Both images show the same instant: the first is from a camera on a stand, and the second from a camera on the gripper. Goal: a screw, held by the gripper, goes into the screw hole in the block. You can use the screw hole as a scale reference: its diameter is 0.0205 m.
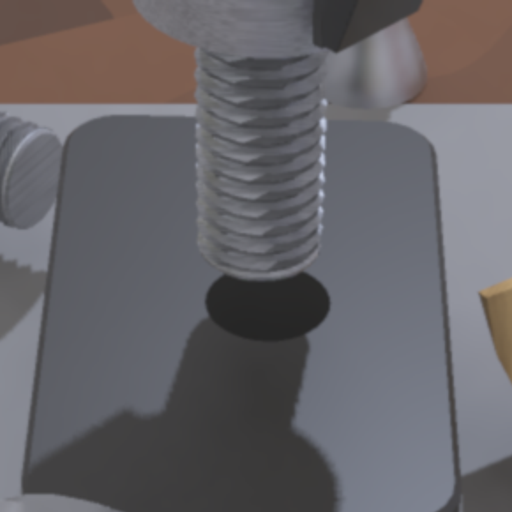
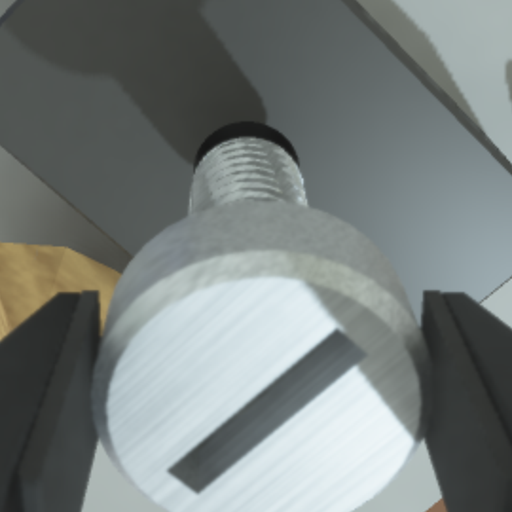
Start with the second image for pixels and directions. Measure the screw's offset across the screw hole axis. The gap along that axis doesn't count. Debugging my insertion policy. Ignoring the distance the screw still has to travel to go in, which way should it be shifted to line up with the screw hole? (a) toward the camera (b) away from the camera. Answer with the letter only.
b

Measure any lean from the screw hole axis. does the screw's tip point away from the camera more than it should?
no

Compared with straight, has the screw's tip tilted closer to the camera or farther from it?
Closer to the camera.

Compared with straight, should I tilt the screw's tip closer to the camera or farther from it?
Farther from the camera.
